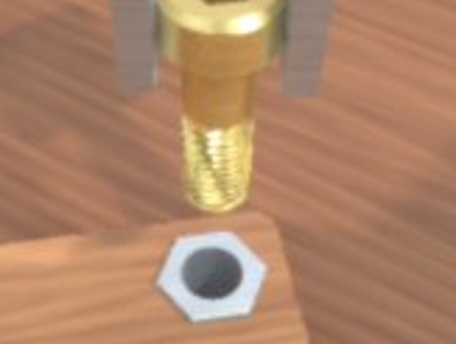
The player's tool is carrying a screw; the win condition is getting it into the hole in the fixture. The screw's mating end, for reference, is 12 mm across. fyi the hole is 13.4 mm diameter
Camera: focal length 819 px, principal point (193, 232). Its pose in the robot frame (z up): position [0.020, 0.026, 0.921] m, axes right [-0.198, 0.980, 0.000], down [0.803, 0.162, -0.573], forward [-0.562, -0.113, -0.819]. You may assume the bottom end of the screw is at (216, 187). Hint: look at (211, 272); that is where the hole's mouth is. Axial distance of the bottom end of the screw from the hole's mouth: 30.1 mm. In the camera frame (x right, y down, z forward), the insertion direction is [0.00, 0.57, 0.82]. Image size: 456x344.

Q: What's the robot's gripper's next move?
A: It's lined up and straight, so push it straight in.

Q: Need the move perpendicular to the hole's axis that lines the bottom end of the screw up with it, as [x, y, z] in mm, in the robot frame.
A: [-0.4, -0.3, 0.0]

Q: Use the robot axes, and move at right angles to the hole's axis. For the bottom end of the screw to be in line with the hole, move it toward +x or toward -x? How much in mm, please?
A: -x, 0.4 mm

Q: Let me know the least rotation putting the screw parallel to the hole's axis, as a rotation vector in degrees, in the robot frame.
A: [0, 0, 0]
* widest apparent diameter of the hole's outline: 63 px
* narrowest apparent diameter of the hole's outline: 53 px
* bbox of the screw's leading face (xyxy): [184, 163, 247, 212]
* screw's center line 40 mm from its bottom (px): (220, 14)
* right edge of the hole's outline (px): (243, 274)
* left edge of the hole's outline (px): (180, 271)
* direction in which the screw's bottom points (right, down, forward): [0.01, 0.58, 0.82]
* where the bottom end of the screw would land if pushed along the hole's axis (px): (212, 274)
